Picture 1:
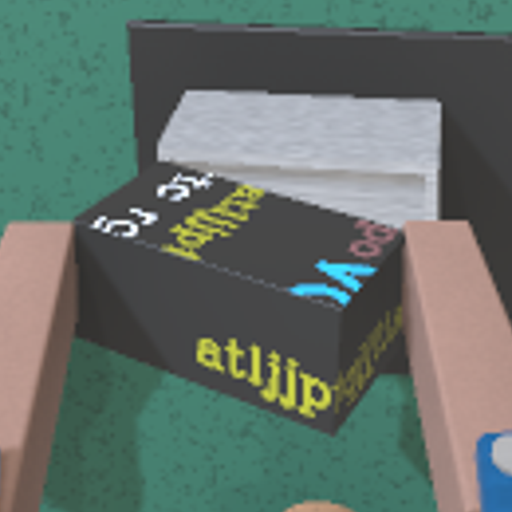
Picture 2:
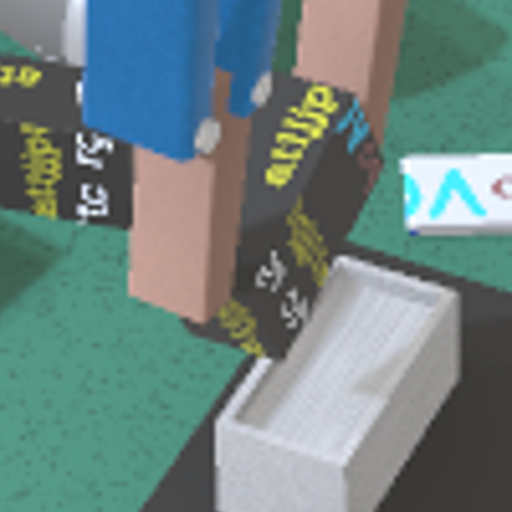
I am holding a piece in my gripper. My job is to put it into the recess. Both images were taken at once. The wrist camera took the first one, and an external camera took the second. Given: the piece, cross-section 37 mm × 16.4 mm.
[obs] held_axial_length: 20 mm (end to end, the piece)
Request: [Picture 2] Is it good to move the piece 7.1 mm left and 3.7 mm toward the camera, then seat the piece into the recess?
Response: No. That move goes the wrong way. Tilt the piece's back end 14° right and 15° away from the camera, pivoting on its leading end. Twist it 2° counterclockwise, as seen from its back end. Shift the piece 7.1 mm right and 3.7 mm toward the camera. Then guide it straight in.
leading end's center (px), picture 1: [275, 249]
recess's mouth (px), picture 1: [296, 219]
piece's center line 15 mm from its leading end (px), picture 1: [218, 303]
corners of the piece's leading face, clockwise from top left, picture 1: [161, 159], [409, 231], [400, 347], [159, 265]
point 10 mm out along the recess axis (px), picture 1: [286, 257]
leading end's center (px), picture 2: [288, 248]
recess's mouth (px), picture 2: [338, 357]
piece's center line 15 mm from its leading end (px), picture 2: [262, 196]
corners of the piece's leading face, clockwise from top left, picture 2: [292, 136], [385, 163], [283, 363], [188, 334]
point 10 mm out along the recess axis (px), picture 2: [336, 310]
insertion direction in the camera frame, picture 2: [-0.08, 0.68, 0.73]
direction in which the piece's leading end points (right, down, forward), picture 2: [0.13, 0.45, 0.88]
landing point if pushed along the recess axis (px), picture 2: [291, 341]
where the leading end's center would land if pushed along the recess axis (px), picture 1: [296, 172]
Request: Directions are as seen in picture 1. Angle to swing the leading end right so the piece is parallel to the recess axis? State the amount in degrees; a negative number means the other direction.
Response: -20
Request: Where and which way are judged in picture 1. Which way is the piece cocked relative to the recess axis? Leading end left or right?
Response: right
